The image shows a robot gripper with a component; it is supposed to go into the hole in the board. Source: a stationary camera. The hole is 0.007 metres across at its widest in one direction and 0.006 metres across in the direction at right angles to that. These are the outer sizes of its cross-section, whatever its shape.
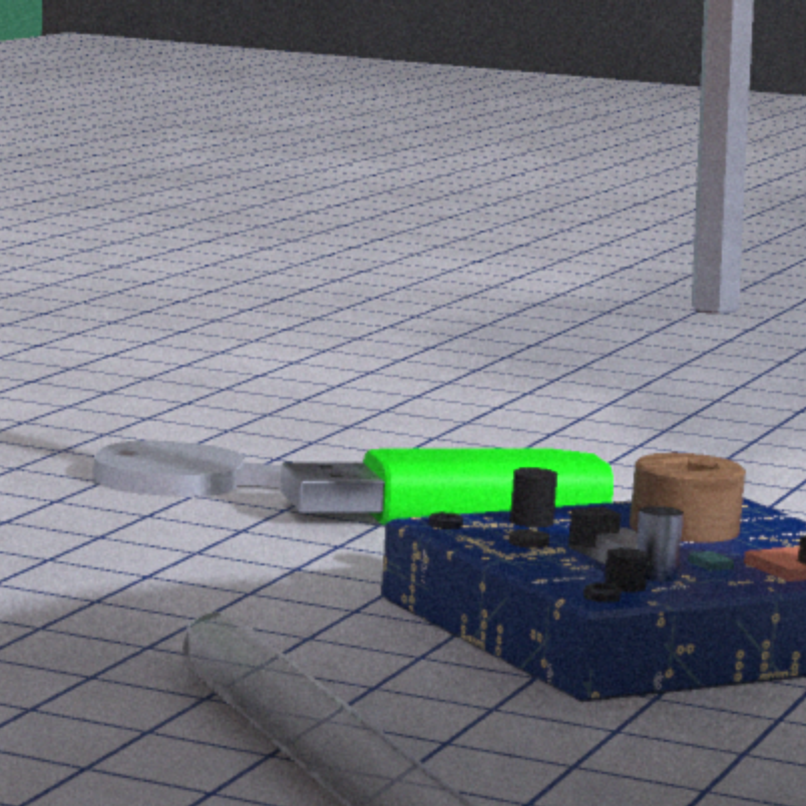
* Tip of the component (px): (714, 310)
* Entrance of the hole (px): (690, 464)
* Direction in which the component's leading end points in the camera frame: [0.01, 0.95, 0.30]
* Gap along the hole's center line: 20 mm
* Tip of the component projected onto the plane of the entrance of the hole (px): (699, 469)
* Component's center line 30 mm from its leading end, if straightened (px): (739, 61)
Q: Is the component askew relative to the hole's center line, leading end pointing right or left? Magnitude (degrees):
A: Right, 3 degrees
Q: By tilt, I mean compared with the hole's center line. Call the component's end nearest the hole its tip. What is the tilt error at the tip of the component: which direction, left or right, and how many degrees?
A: Right, 3°
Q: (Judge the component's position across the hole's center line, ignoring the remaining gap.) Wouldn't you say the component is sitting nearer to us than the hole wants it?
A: Yes
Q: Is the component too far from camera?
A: No
